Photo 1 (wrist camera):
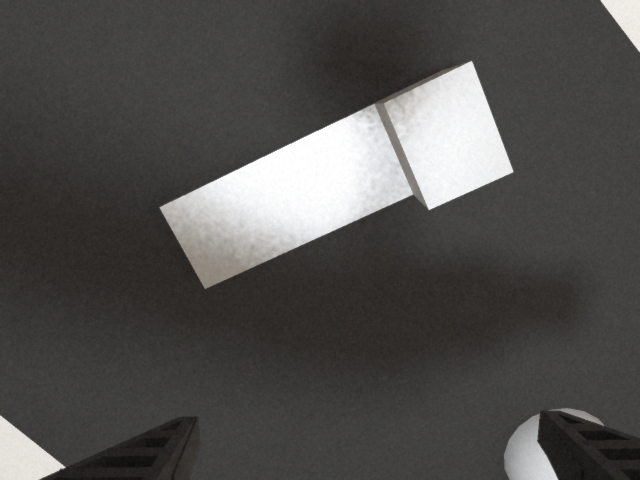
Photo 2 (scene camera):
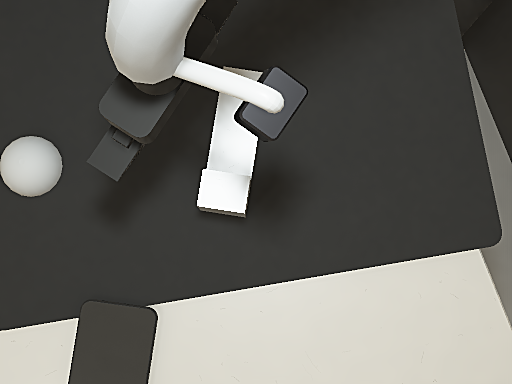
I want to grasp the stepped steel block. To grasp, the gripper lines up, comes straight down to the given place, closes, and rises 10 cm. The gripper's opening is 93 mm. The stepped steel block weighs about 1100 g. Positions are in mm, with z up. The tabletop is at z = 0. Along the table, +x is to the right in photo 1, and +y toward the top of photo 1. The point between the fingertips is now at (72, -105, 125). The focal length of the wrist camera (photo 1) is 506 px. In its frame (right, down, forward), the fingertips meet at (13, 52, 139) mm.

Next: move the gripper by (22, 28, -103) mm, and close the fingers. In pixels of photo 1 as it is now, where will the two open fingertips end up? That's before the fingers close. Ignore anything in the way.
(298, 240) and (501, 235)

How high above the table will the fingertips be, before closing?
22 mm

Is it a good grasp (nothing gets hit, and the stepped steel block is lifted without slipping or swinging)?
No.

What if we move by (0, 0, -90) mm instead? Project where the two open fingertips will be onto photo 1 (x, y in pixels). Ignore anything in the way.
(247, 307) and (455, 303)

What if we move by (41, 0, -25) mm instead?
(345, 384) and (635, 379)
